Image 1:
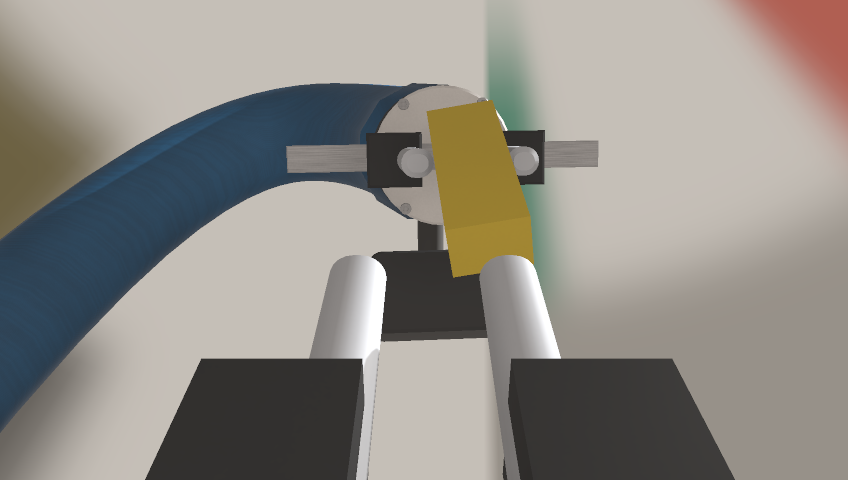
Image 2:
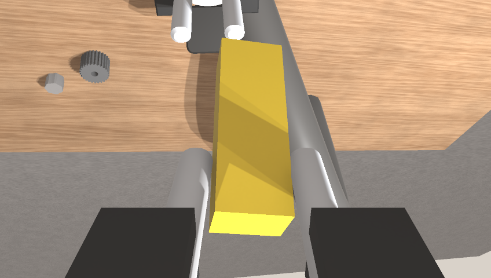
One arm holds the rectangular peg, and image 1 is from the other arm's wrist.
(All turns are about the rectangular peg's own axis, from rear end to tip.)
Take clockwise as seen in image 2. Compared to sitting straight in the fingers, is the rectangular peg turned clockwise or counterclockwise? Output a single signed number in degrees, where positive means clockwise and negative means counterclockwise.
10
